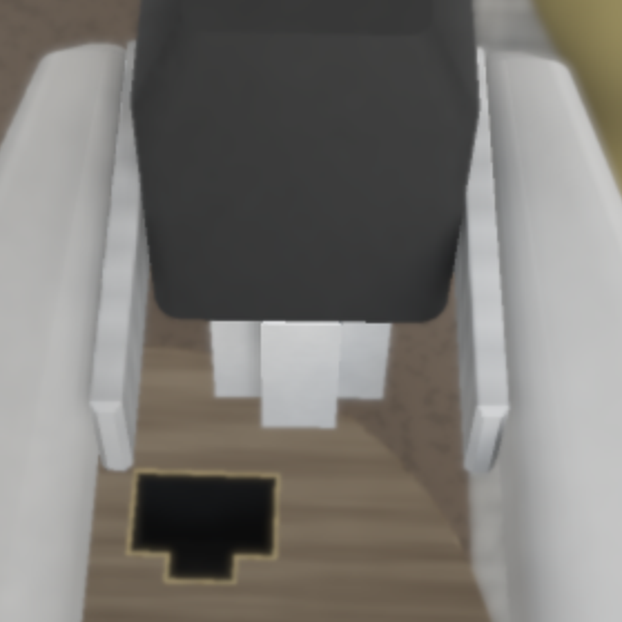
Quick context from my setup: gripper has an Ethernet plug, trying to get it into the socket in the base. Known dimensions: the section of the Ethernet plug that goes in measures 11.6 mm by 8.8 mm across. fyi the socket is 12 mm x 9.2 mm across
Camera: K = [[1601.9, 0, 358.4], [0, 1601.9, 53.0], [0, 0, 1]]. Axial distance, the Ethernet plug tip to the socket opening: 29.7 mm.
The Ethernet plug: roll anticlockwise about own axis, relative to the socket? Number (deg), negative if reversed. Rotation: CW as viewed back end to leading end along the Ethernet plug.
0

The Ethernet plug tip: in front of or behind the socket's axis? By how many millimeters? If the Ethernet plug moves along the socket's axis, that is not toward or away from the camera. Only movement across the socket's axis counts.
in front, 0.3 mm

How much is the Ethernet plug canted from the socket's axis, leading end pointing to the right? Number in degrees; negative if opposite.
2

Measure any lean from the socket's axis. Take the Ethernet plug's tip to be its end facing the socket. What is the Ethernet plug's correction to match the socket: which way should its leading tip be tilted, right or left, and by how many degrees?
Left, 2 degrees

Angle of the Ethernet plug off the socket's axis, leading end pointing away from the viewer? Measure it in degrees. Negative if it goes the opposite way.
0

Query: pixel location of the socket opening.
(204, 513)

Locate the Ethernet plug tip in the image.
(300, 356)

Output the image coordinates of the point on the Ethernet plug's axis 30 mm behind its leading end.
(305, 107)

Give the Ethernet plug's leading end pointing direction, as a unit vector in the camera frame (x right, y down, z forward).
[-0.04, 0.62, 0.79]

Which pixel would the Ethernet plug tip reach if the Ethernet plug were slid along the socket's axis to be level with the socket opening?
(284, 519)

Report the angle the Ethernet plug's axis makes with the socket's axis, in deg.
2°
